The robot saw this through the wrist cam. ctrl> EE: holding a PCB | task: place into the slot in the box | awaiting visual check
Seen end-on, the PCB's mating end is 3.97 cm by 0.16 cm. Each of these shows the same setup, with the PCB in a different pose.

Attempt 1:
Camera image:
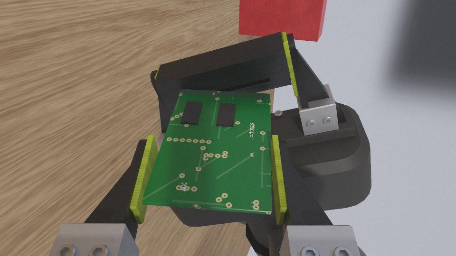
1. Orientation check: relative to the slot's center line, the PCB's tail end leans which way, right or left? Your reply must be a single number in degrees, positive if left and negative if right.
4

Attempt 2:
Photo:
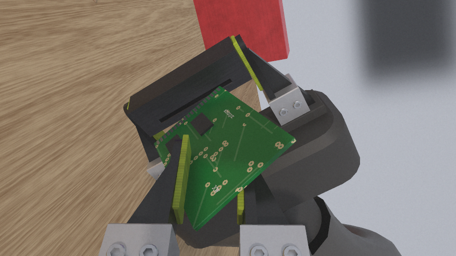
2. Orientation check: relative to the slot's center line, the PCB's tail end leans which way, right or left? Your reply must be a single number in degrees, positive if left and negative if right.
-15

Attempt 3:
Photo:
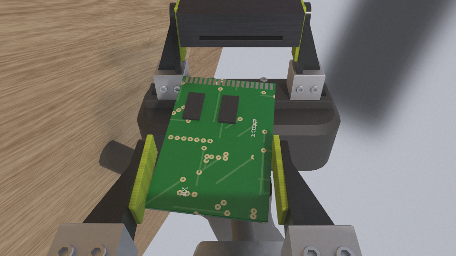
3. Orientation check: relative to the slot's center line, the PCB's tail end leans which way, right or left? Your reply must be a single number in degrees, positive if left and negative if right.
7
